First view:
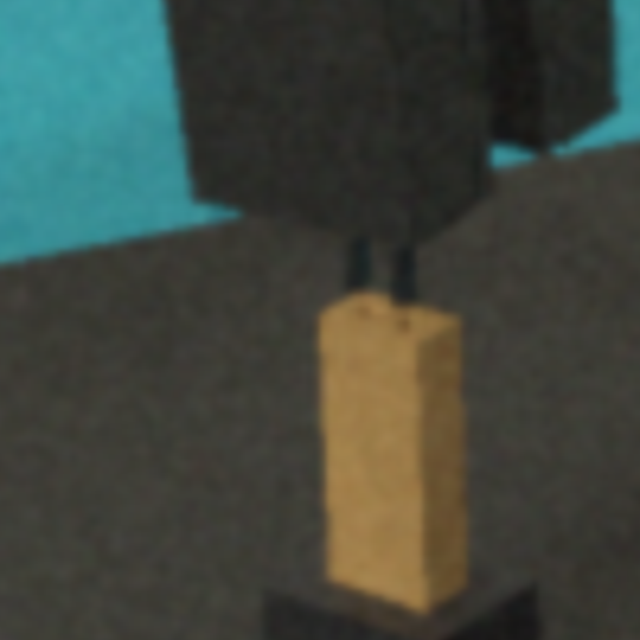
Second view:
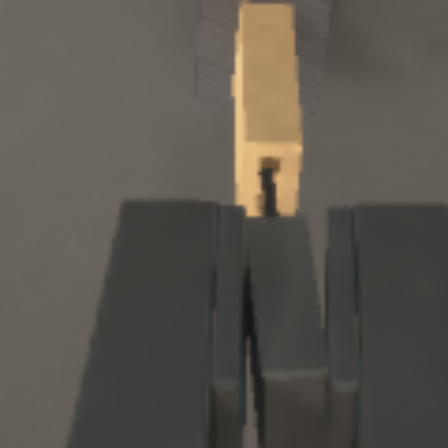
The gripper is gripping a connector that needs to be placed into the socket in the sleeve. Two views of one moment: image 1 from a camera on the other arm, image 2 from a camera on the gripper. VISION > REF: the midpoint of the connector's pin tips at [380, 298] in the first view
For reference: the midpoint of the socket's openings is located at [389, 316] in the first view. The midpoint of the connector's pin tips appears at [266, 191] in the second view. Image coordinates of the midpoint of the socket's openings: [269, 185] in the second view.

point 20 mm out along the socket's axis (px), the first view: [379, 21]
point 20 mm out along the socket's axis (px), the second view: [278, 383]
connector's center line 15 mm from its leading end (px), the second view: [285, 342]
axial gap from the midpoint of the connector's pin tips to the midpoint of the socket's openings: 1 mm
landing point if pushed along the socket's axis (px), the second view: [265, 180]
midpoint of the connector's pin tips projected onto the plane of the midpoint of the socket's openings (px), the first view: [380, 316]

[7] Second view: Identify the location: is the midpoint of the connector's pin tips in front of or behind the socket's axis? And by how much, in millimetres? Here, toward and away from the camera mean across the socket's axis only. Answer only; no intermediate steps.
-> 1 mm in front

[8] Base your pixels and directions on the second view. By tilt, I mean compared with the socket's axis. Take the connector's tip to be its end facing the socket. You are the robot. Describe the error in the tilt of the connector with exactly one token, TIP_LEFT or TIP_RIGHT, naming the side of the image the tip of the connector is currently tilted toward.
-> TIP_LEFT
